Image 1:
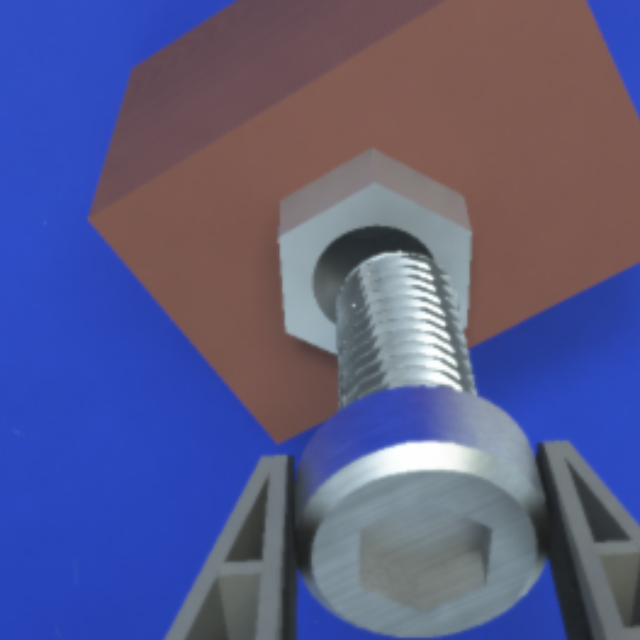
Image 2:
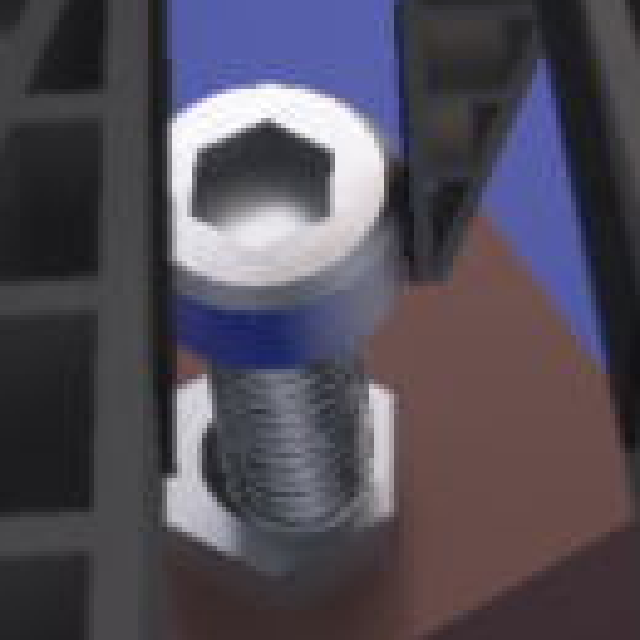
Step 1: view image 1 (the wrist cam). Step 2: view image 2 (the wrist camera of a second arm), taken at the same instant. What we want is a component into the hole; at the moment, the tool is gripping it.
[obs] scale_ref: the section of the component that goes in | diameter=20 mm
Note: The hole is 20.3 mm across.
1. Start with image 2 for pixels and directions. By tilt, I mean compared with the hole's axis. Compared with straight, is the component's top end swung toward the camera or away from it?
The top end is swung away from the camera.
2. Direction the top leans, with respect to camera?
Away from the camera.
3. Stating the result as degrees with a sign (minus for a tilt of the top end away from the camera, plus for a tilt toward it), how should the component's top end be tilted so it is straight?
+2.5°
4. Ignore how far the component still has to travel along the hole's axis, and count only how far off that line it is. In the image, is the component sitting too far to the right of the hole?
Yes
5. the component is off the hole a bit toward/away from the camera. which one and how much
toward, 3 mm
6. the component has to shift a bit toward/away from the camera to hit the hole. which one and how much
away, 3 mm
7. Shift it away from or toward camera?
Away
